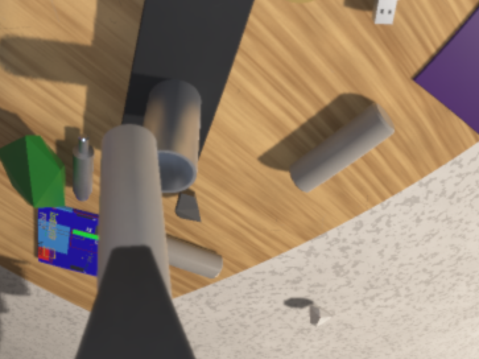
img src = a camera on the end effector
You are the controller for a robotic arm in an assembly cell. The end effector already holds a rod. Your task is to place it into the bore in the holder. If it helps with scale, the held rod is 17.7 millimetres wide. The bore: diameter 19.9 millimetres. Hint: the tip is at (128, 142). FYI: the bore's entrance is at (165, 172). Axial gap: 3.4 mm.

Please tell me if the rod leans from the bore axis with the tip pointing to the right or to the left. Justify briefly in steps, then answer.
Tip at (128, 142)
30 mm back along its center line: (131, 216)
If it were straight, that would be at (111, 216)
The difference has a component of 19.8 px to the right
At about 3.66 px/mm, that's 19.8 / 3.66 = 5.4 mm
Its rear end leans asin(5.4 / 30) = 10° that way, so its tip points to the left
Answer: Left

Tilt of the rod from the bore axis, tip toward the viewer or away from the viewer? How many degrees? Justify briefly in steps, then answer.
If it were straight, the rod would be seen about 45° from end-on
It's seen about 43° from end-on
Its rear end leans 45 - 43 = 2° toward the viewer, so its tip points away from the viewer
Answer: Away, 2°

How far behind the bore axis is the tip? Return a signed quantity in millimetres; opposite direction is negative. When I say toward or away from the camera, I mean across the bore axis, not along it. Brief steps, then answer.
Tip at (128, 142), bore at (165, 172)
Gap along the axis ≈ 3.4 mm
Pushed straight in, it lands at (130, 135)
Its miss has a component of 30.4 px toward the viewer
Scale that way ≈ 2.05 px/mm
Offset = 30.4 / 2.05 = 14.8 mm
Answer: -14.8
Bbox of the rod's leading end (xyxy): [105, 124, 151, 158]
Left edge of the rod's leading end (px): (105, 140)
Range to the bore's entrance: 15.2 cm
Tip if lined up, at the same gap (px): (164, 179)
